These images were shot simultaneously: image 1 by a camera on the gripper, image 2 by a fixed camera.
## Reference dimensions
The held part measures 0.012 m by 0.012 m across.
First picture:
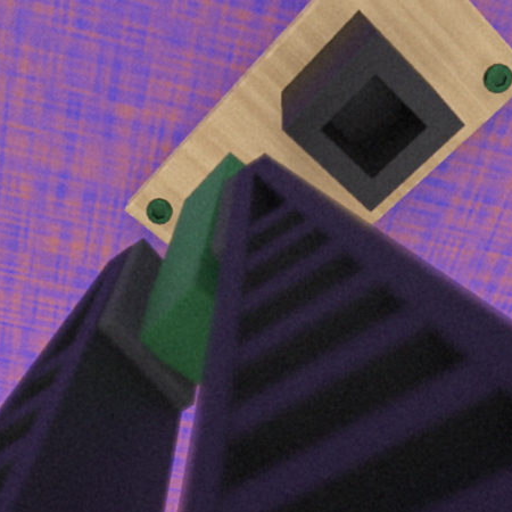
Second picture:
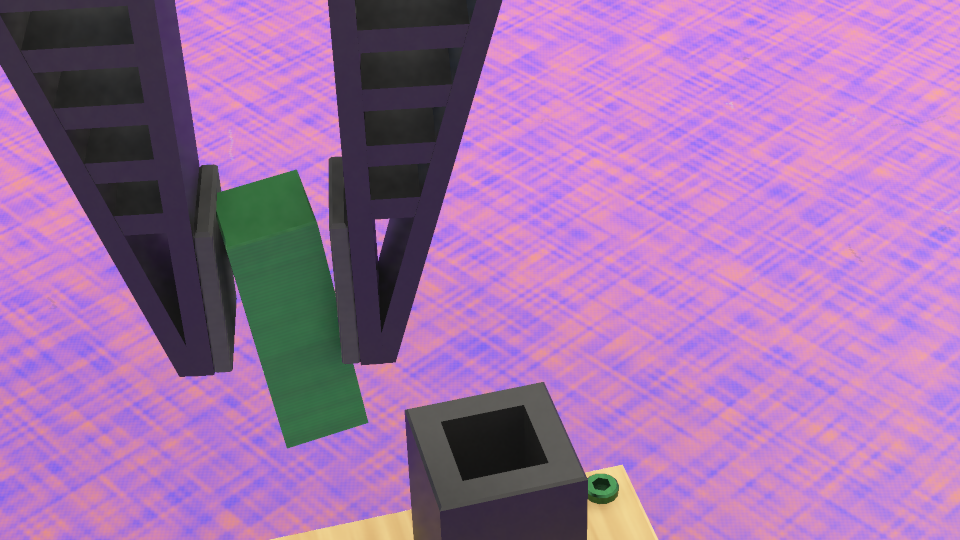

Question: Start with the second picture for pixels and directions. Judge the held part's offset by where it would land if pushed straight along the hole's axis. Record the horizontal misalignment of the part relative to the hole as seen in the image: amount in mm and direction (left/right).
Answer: 24.7 mm left
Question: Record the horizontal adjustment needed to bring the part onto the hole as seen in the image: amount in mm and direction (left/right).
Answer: 24.7 mm right
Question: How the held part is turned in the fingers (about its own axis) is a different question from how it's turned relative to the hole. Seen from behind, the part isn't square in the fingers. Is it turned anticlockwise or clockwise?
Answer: anticlockwise
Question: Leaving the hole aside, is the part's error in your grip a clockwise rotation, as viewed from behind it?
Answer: No
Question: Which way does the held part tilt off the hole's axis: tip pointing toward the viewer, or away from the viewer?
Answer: Away
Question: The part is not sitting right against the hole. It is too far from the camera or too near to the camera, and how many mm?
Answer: Too far from the camera, by 5.0 mm.
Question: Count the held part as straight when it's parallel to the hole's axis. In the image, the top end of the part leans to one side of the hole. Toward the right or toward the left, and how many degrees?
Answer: Toward the left, 6.4°
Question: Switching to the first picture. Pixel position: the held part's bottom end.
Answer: (234, 198)
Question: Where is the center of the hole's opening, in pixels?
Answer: (373, 128)
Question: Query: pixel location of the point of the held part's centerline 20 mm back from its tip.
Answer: (220, 262)
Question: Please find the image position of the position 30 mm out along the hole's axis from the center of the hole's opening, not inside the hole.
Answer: (401, 192)
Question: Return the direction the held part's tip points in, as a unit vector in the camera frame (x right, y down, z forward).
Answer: [0.06, -0.55, 0.83]
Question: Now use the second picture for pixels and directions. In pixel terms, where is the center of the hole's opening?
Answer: (493, 442)
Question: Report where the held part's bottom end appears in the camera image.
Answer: (318, 408)
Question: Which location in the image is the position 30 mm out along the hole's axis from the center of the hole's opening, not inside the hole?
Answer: (489, 278)
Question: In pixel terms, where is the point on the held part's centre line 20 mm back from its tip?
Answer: (290, 308)
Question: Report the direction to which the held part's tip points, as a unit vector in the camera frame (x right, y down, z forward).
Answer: [0.13, 0.73, 0.67]
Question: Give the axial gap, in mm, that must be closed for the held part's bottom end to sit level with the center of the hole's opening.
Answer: 4.5 mm
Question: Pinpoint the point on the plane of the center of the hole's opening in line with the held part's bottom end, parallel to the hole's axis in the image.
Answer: (321, 431)
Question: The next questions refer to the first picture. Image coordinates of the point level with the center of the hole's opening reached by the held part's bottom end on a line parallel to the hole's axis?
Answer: (236, 188)
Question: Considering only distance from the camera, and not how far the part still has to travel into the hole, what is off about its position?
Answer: It is too far from the camera
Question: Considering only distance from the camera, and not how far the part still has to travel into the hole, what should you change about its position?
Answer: Move it closer to the camera
